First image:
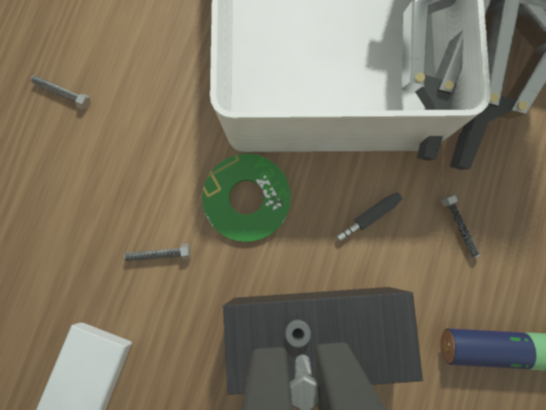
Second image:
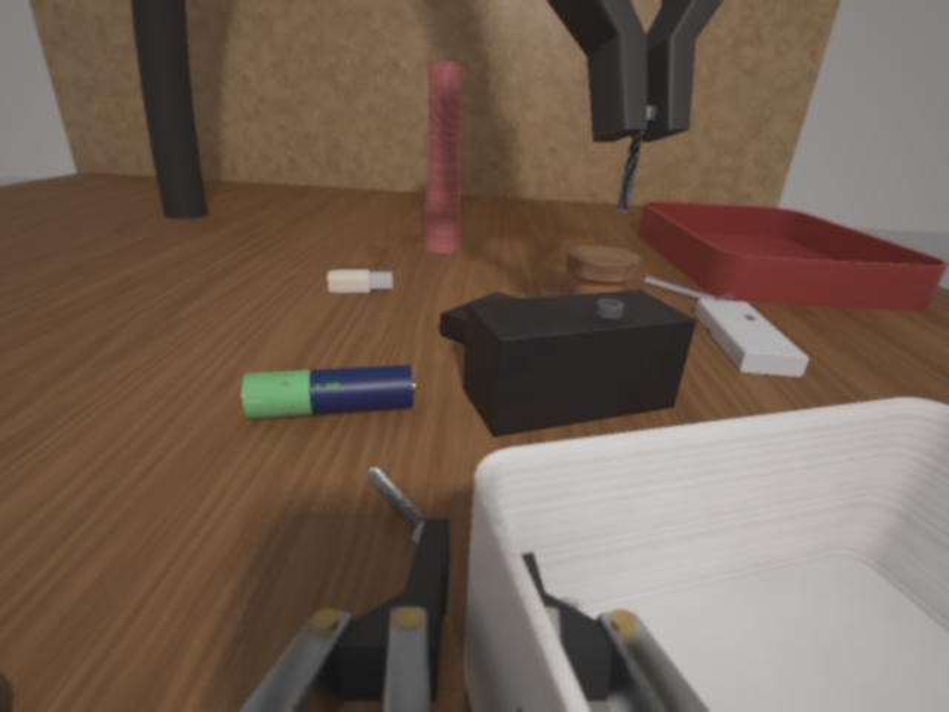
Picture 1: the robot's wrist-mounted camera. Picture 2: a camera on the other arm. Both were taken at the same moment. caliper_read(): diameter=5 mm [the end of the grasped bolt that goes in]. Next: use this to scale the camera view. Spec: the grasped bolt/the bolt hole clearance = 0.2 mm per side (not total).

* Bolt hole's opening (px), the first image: [298, 334]
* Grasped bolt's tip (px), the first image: [302, 361]
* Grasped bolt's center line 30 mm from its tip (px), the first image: [304, 388]
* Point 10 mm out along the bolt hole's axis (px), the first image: [299, 338]
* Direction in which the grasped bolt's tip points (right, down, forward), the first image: [0.04, 0.14, 0.99]
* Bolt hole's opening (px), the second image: [610, 302]
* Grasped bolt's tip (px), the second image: [622, 210]
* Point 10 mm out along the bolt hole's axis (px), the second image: [614, 279]
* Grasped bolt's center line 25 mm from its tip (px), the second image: [636, 139]
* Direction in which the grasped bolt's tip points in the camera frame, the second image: [-0.08, 0.89, 0.44]
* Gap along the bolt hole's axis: 36.4 mm
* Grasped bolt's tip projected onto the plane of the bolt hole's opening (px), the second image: [606, 300]
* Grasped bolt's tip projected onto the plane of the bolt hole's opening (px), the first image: [298, 341]

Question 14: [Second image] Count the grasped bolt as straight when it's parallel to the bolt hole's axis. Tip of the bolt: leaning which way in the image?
Left

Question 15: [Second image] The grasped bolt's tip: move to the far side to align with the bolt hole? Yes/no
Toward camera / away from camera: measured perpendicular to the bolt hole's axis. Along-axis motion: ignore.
No

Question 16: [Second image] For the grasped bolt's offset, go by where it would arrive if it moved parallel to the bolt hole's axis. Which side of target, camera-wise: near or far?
Far.

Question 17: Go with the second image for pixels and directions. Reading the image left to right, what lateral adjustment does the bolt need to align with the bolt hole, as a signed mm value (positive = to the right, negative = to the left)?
+1.7 mm

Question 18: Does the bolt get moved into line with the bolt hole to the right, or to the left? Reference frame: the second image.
right

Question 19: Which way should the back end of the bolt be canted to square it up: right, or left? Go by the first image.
It should be canted right.

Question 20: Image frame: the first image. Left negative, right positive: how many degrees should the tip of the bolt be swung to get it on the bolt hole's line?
-2°
